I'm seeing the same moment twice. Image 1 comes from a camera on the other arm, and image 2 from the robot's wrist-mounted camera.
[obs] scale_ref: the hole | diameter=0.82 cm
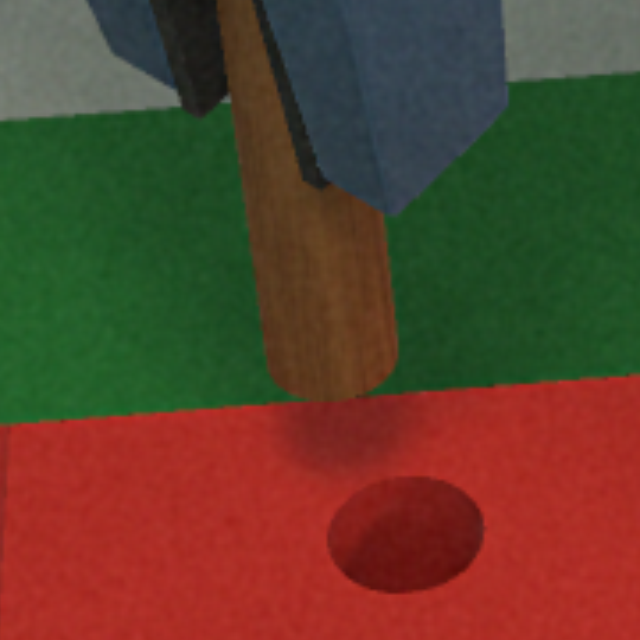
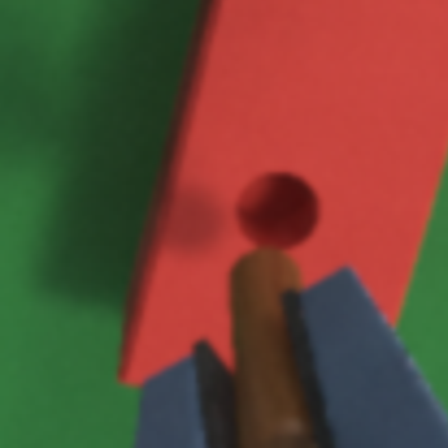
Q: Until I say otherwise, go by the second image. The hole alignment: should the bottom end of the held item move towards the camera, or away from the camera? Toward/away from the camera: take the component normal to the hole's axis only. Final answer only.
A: Towards
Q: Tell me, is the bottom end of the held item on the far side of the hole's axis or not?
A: Yes
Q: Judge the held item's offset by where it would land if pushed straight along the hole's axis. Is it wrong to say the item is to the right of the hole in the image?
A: Yes
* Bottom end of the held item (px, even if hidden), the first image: (333, 363)
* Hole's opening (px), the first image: (405, 534)
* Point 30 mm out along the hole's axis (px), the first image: (357, 110)
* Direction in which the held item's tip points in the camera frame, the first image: [0.03, 0.76, 0.65]
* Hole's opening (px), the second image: (277, 211)
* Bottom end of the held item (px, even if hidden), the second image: (264, 279)
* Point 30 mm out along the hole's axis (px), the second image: (297, 335)
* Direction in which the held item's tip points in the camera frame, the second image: [0.07, -0.23, 0.97]
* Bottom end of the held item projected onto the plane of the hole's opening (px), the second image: (259, 234)
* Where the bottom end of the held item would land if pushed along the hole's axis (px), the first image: (353, 521)
